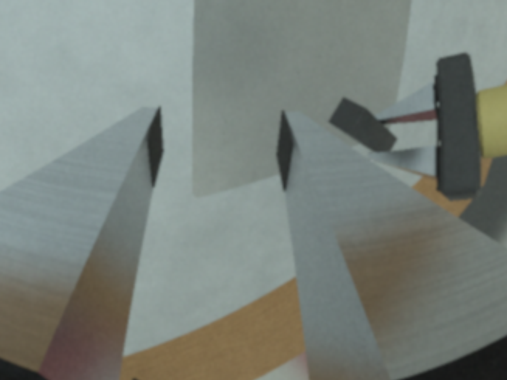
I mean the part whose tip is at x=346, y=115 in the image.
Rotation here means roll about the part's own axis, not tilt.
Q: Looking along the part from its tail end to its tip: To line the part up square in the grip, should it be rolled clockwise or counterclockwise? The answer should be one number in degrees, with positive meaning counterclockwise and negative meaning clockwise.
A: -31
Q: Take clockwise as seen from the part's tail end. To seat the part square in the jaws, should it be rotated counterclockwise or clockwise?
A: clockwise
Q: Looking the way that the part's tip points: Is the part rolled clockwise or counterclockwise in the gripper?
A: counterclockwise
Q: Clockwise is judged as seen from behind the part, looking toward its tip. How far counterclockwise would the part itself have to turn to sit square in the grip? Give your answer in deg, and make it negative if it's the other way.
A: -31
